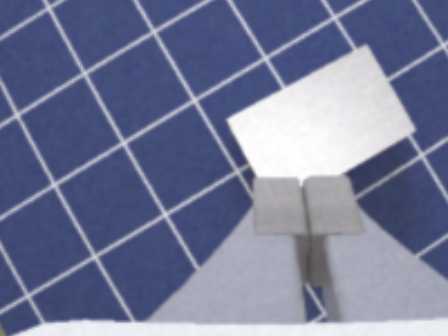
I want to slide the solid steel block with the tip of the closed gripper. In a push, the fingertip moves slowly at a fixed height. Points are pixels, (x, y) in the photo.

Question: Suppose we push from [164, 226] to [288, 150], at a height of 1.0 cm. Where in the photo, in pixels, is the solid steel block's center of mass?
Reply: [319, 129]

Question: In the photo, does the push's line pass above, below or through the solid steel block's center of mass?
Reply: Through it

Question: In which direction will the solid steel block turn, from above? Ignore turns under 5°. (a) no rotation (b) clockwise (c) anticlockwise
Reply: a
